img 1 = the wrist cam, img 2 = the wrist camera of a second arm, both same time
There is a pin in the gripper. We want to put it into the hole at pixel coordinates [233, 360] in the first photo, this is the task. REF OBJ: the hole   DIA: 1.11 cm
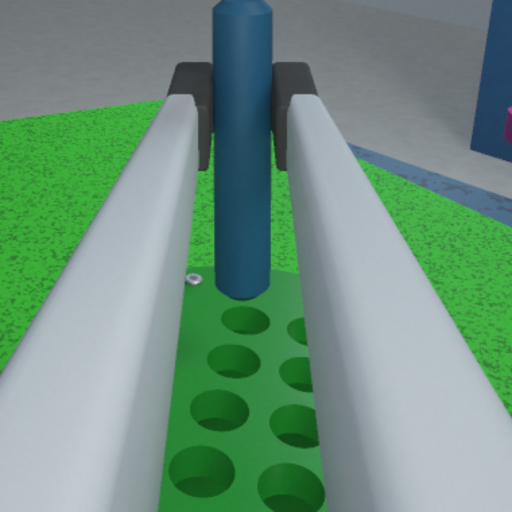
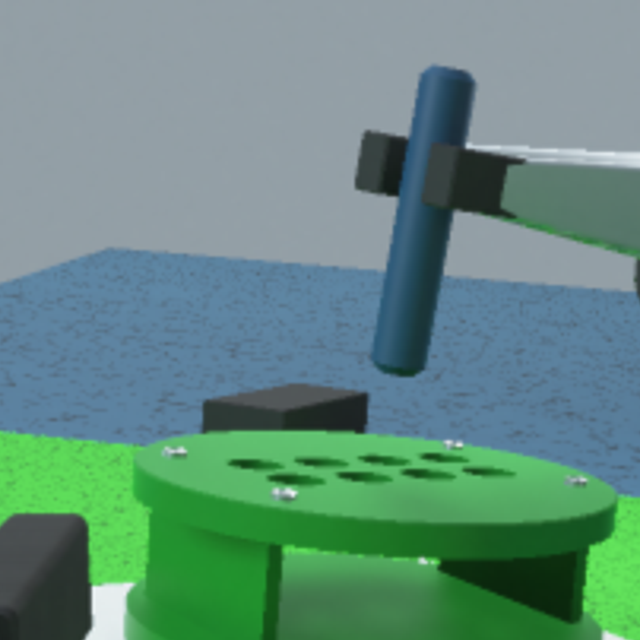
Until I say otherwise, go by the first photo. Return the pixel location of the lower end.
[242, 290]
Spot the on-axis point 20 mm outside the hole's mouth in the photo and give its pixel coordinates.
[242, 270]
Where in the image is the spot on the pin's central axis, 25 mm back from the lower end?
[242, 168]
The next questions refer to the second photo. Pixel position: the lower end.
[396, 373]
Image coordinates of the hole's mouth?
[364, 477]
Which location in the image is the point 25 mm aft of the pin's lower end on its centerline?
[419, 241]
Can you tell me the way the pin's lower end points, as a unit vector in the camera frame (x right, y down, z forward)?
[-0.18, 0.97, 0.18]
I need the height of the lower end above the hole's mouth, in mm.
19.4
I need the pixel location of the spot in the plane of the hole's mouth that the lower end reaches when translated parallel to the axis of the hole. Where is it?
[387, 474]
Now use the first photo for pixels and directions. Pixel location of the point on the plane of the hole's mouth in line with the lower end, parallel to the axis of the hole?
[233, 380]
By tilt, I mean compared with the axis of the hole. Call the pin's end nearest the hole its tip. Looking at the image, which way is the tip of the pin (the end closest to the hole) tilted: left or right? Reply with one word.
right
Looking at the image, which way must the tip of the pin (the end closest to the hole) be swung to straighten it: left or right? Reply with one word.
left
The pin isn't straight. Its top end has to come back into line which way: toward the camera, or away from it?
away
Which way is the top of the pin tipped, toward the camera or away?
toward
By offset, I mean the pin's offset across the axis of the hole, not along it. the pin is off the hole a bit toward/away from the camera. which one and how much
toward, 6.2 mm
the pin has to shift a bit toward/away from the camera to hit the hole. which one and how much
away, 6.2 mm
